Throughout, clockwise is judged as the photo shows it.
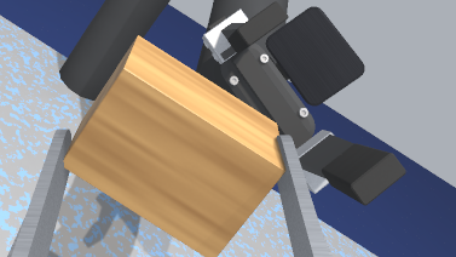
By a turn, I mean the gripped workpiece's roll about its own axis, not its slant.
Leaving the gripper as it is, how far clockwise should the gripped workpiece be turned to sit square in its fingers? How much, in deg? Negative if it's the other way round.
-31
